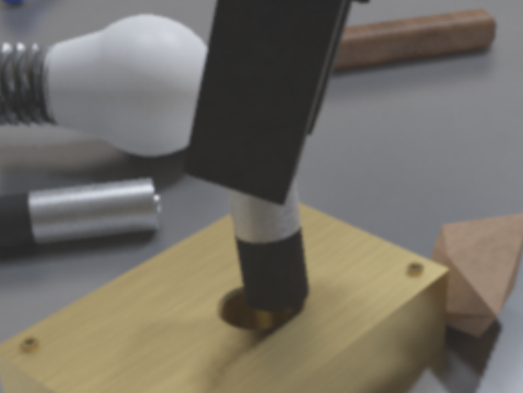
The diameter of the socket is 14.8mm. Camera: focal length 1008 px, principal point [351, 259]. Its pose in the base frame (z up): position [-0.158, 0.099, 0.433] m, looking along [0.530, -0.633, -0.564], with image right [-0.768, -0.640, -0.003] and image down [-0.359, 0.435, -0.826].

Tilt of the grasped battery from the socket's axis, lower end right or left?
right

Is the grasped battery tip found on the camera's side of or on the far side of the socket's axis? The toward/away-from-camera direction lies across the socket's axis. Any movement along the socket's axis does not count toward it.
far side

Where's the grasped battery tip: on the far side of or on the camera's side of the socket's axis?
far side

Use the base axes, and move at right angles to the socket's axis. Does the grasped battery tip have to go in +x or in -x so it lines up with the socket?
+x

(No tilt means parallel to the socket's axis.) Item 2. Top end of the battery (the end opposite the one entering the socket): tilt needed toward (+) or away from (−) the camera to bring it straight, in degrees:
7°

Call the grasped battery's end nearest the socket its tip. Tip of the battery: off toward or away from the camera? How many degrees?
Toward, 7°

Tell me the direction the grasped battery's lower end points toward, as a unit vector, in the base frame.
[-0.14, 0.03, -0.99]

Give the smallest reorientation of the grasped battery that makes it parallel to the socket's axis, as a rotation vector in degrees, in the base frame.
[-2, -8, 0]

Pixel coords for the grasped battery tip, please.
[277, 296]

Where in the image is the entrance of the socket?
[254, 306]

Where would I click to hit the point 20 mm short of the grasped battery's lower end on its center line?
[265, 213]

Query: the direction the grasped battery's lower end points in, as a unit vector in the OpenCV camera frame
[0.09, 0.88, 0.47]

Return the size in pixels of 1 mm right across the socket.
4.6

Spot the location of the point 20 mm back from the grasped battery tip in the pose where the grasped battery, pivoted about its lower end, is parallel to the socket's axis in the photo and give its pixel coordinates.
[273, 218]

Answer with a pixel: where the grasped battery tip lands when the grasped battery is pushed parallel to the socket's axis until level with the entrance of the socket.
[277, 299]

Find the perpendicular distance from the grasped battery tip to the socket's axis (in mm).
5 mm
